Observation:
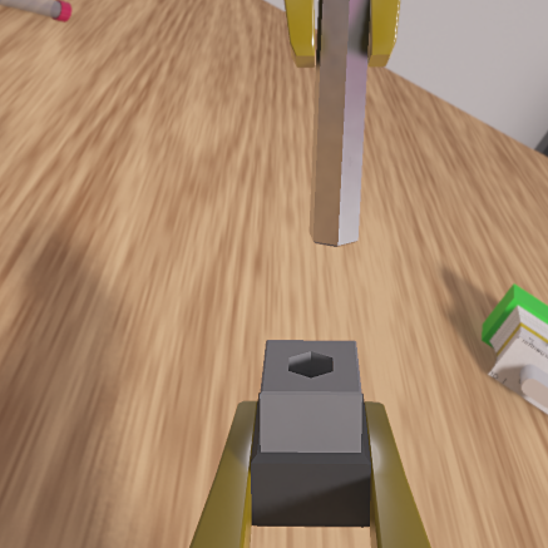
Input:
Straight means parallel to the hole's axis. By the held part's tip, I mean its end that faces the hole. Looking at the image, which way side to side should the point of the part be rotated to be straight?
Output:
Right
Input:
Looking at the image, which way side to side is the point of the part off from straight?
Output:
Left
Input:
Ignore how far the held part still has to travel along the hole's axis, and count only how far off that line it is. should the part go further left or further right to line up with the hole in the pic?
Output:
further left
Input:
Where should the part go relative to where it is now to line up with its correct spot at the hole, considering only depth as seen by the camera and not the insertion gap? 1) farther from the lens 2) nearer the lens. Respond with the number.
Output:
1
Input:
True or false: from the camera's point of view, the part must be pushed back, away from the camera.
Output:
True
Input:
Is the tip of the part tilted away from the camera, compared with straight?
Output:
No
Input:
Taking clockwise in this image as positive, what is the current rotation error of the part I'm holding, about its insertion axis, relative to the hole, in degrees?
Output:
-9°
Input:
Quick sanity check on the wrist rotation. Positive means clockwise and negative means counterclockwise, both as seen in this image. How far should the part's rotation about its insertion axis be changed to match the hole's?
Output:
9°
